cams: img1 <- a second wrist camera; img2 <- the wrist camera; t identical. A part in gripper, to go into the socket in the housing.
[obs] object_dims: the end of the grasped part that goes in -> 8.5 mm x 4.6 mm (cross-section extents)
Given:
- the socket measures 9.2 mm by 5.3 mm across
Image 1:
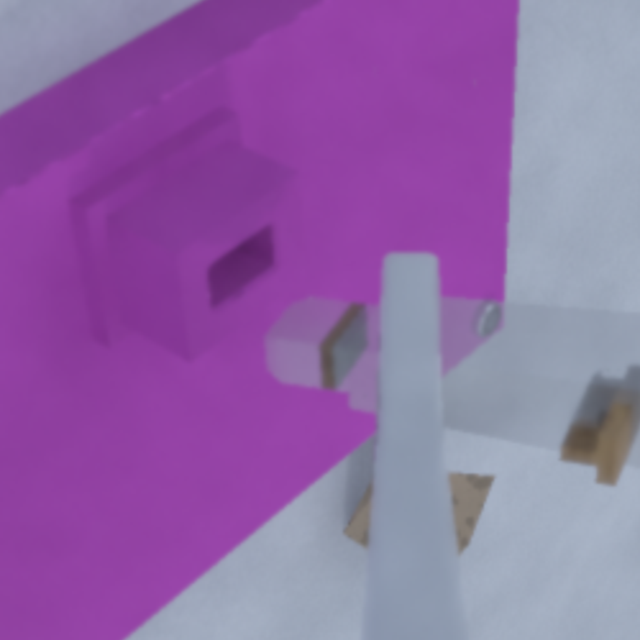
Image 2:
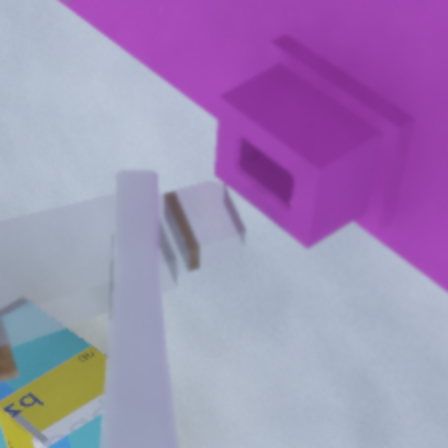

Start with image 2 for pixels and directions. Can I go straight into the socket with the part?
No. Tilt the part's tail end 14° down in the image and 16° closer to the camera, pivoting on its tip. Turn it 8° counterclockwise, as seen from its tail end. Shift the part 2.6 mm up in the image and 3.8 mm farther from the camera. Then slide it straight in.
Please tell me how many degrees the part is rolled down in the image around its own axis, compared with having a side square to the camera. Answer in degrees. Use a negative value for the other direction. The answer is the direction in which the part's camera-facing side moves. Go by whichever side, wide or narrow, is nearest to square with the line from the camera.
-33
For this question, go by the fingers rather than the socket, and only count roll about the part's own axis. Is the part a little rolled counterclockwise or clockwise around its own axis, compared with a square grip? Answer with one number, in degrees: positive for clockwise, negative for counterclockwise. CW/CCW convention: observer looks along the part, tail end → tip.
11
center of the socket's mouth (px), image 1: x=245, y=267
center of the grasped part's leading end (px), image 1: x=280, y=336
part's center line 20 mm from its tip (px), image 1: x=488, y=366
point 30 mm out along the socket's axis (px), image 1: x=497, y=394
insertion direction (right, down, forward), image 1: [-0.71, -0.42, 0.56]
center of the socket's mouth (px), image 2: x=262, y=172
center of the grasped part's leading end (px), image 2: x=234, y=215
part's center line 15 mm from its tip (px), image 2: x=110, y=252
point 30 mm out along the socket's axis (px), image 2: x=62, y=289
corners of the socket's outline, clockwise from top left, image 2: x=238, y=136, x=291, y=176, x=287, y=209, x=235, y=168
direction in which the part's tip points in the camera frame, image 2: [0.96, -0.29, 0.02]
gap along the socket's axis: 8.5 mm
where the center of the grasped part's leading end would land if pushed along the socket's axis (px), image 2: x=289, y=182
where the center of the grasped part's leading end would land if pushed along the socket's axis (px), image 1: x=215, y=302
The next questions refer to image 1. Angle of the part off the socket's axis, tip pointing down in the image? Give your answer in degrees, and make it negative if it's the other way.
18
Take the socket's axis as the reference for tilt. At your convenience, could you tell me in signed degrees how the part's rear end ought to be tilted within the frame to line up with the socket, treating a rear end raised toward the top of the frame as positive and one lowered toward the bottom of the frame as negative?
-18°
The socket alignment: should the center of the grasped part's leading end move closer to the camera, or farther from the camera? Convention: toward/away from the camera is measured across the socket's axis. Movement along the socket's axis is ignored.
farther
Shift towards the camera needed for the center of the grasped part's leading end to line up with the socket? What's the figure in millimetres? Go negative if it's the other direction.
-1.8
